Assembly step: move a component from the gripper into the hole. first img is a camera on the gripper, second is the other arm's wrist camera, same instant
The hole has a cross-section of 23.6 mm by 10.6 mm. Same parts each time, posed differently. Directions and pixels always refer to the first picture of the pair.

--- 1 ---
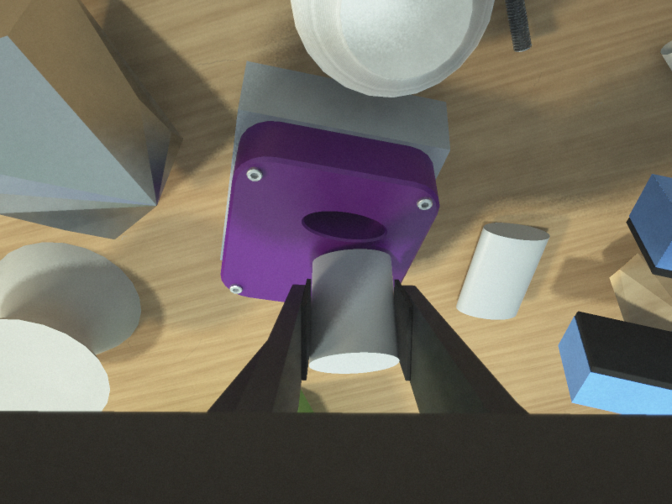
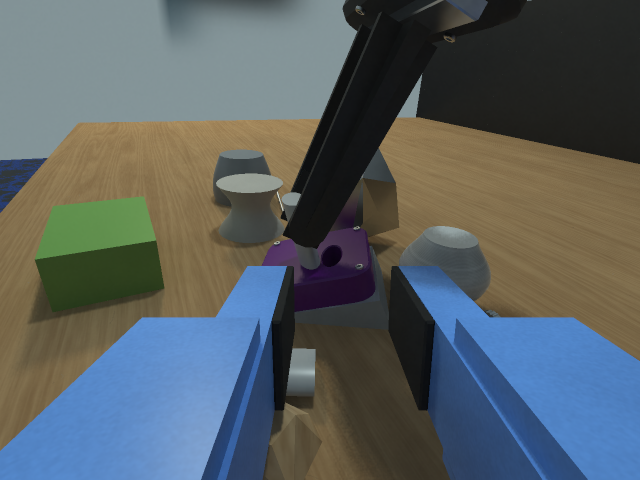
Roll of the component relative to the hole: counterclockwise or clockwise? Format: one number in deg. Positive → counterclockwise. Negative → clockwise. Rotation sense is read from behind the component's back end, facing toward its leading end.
20

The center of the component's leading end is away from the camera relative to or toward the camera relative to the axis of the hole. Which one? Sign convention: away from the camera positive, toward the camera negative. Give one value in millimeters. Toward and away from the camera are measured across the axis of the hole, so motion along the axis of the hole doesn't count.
12.3

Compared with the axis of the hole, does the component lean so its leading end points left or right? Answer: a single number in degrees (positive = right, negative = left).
0

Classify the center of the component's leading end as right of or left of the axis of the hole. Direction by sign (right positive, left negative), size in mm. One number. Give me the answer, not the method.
1.8

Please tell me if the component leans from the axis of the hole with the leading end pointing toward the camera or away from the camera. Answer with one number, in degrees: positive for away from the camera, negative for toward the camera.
0

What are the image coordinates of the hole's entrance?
(344, 227)

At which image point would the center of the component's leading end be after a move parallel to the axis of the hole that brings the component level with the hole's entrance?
(351, 255)

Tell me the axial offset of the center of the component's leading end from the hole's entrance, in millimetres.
2.2

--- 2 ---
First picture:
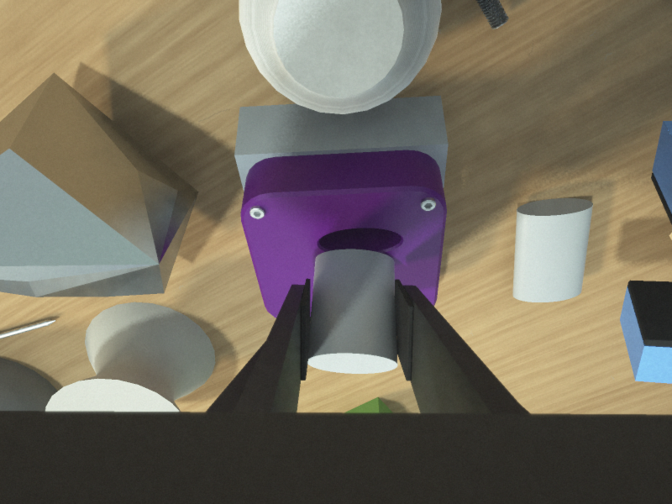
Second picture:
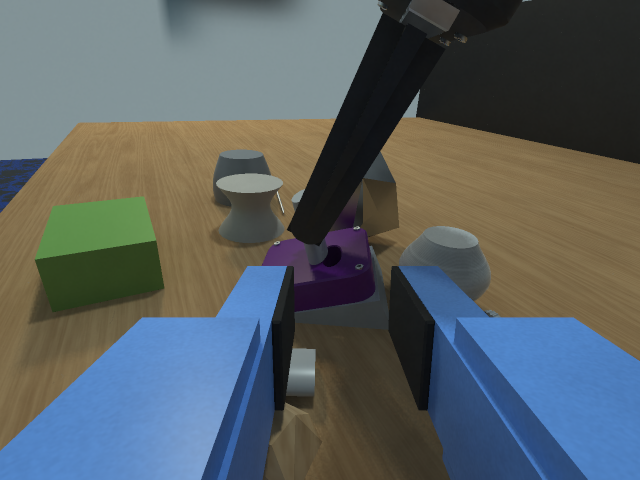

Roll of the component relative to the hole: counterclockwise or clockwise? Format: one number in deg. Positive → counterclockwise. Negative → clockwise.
-4

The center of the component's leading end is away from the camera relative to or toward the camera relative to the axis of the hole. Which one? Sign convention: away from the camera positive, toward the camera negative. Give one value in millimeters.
7.3

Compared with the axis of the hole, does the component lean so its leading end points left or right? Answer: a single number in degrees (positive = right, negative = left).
2

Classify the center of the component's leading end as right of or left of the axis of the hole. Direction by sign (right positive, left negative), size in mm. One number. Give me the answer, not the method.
-1.7

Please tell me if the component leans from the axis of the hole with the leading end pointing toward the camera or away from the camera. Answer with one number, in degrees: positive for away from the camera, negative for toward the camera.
0

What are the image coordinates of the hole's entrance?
(360, 242)

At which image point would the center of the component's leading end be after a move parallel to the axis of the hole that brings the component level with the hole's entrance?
(354, 259)

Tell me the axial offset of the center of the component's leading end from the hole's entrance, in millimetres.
0.6
